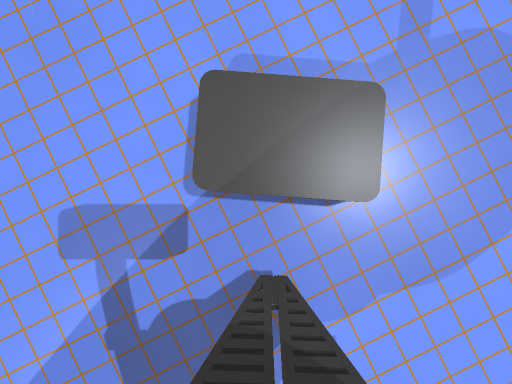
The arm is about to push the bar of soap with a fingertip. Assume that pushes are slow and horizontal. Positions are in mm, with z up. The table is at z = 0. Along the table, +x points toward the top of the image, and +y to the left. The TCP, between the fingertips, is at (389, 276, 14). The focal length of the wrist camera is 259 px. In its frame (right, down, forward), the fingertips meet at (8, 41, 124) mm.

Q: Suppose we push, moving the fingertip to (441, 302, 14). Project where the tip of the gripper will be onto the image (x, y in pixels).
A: (219, 169)

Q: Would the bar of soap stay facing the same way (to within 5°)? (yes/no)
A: no

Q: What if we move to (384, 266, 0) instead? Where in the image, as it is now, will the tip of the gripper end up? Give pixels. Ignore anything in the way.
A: (289, 279)

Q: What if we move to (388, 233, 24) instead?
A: (371, 284)
